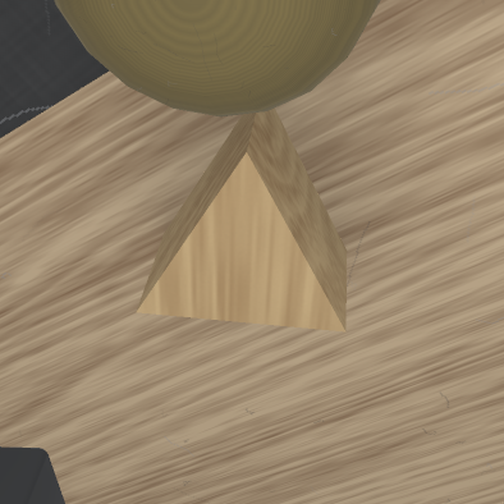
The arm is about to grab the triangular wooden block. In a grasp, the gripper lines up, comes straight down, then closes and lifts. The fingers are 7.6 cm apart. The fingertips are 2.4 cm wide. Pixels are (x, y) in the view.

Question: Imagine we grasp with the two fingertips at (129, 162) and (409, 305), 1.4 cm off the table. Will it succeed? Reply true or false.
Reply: true
